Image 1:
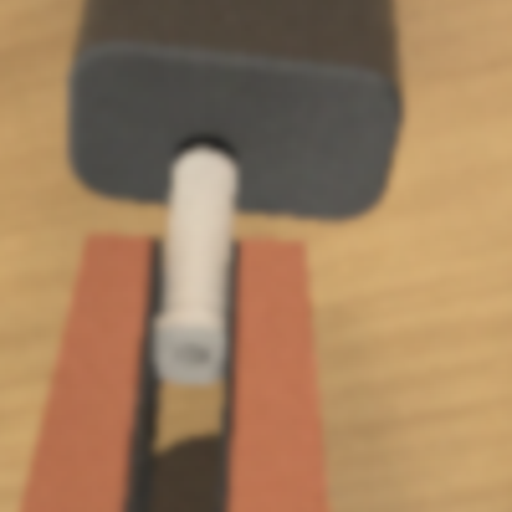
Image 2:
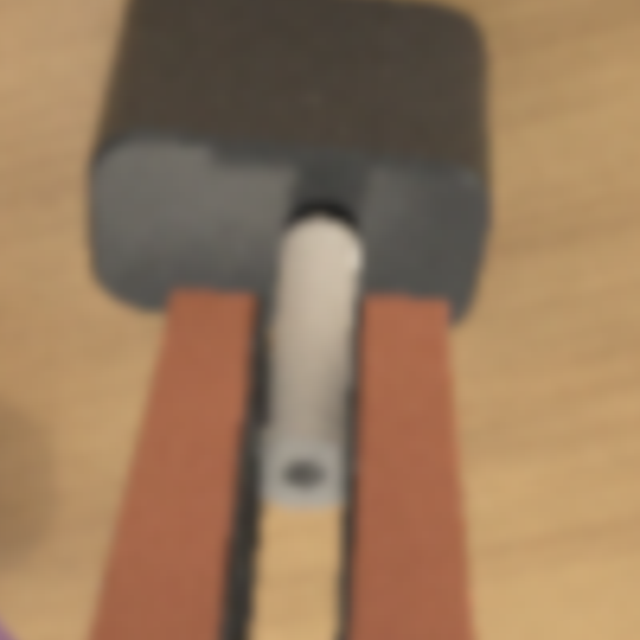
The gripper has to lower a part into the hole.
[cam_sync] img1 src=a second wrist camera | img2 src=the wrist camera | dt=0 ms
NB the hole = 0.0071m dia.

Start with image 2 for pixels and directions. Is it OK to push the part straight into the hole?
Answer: Yes. It's lined up and straight, so guide it straight in.
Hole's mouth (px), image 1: (206, 158)
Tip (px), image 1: (205, 174)
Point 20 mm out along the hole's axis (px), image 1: (196, 282)
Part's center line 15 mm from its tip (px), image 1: (198, 268)
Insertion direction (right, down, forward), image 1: [-0.03, -0.73, 0.68]
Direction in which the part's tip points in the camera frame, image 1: [-0.03, -0.73, 0.68]
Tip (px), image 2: (320, 249)
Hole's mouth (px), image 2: (322, 228)
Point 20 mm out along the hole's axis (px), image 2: (310, 384)
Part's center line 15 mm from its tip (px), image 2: (312, 366)
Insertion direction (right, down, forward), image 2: [-0.03, -0.73, 0.68]
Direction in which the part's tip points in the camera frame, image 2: [-0.03, -0.73, 0.68]
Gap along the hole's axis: 2.9 mm
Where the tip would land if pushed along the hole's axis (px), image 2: (322, 228)
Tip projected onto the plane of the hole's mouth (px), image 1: (206, 158)
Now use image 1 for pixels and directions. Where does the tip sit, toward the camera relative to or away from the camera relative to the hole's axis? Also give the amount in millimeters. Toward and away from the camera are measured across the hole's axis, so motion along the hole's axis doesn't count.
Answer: 0.0 mm
